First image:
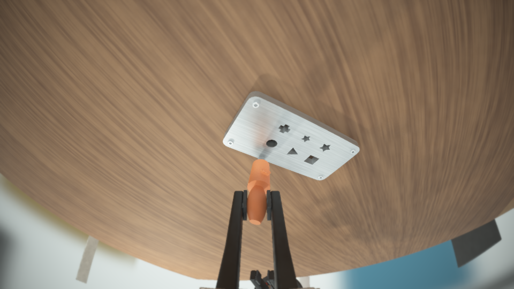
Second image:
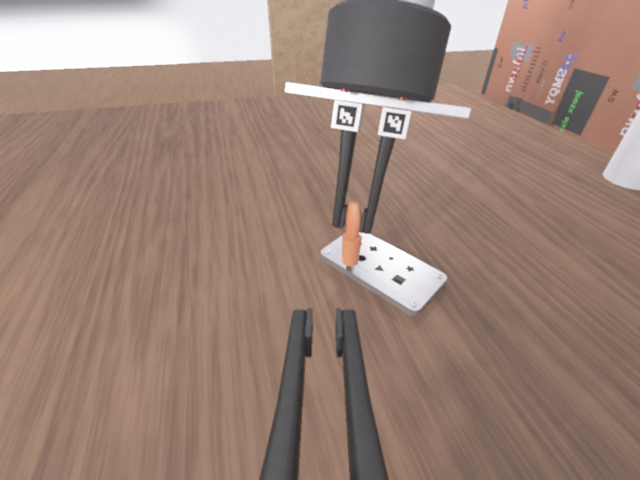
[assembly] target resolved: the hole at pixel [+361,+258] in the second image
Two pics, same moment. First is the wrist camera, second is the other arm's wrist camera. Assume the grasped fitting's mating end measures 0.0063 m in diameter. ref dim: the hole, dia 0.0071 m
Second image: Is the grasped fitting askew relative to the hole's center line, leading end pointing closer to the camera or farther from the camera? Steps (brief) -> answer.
If it were straight, the grasped fitting would be seen about 47° from end-on
It's seen about 56° from end-on
Its rear end leans 56 - 47 = 9° farther from the camera, so its leading end points closer to the camera
=> Closer
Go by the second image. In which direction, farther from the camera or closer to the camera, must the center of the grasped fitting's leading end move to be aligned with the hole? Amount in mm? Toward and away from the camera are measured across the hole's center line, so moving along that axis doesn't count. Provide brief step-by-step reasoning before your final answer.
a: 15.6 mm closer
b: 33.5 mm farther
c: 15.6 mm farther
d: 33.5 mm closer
The second image: leading end at (349, 269), hole at (361, 258)
The first image: leading end at (261, 159), hole at (271, 143)
Let g be the gap along the axis, d the offset away from the second image's camera, and s the offset to the right in the second image
s ≈ -8.6 mm
In the second image it looks -9.5 mm out along the axis: 0.75 g + 0.66 d + 0.01 s = -9.5
In the first image it looks 11.9 mm out along the axis: 0.73 g - 0.68 d - 0.05 s = 11.9
Solving: g = 1.2 mm, d = -15.6 mm
=> c
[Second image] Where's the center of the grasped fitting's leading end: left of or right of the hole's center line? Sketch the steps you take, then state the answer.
Leading end at (349, 269), hole at (361, 258)
Gap along the axis ≈ 1.2 mm
Pushed straight in, it lands at (349, 270)
Its miss has a component of 10.8 px left
Scale that way ≈ 1.25 px/mm
Offset = 10.8 / 1.25 = 8.6 mm
=> Left
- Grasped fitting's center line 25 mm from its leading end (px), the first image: (259, 184)
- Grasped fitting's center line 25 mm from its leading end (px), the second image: (351, 241)
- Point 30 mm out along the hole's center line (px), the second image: (364, 228)
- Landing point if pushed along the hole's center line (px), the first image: (261, 158)
